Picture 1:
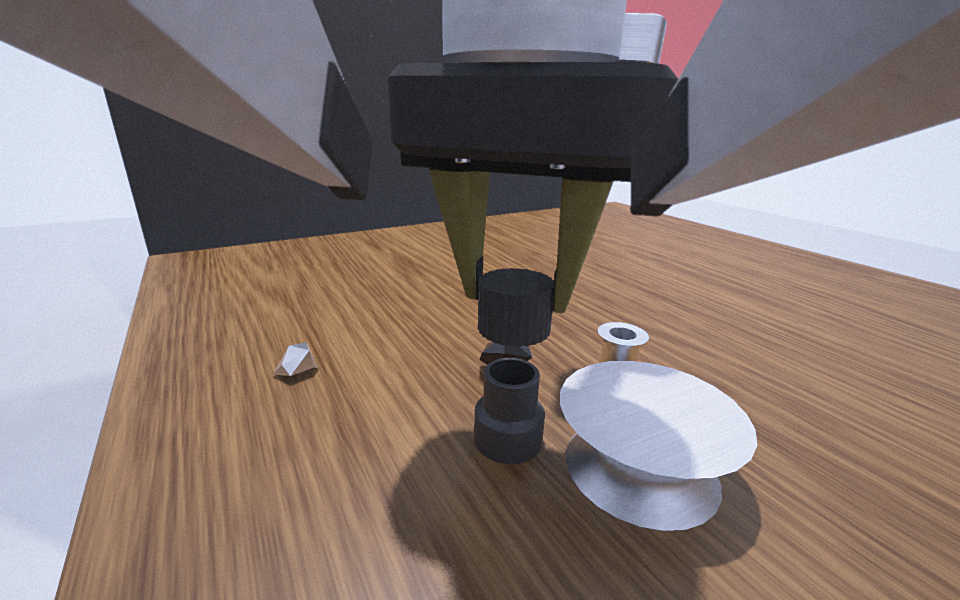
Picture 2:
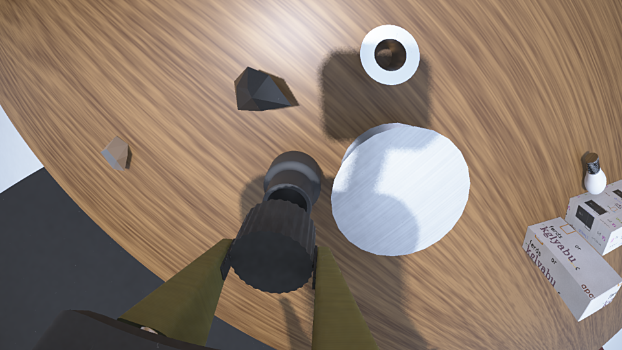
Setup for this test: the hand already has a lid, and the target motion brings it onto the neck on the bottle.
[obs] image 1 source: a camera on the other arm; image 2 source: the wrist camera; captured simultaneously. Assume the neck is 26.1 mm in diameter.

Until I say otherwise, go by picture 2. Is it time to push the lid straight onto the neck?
Yes. It's lined up and straight, so push it straight on.
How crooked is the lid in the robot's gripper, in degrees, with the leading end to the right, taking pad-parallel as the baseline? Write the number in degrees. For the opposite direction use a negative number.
0
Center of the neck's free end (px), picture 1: [511, 371]
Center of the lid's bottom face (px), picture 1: [513, 328]
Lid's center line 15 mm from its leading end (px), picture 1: [515, 298]
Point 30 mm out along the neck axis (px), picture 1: [515, 313]
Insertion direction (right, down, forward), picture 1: [-0.02, 0.92, 0.39]
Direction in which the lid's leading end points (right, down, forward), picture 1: [-0.02, 0.92, 0.39]
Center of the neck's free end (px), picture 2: [286, 206]
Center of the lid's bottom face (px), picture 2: [279, 230]
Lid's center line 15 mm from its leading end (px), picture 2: [273, 252]
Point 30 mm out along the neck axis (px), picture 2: [277, 241]
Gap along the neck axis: 22.4 mm
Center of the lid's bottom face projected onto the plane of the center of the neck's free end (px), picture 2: [286, 206]
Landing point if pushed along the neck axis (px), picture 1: [511, 371]
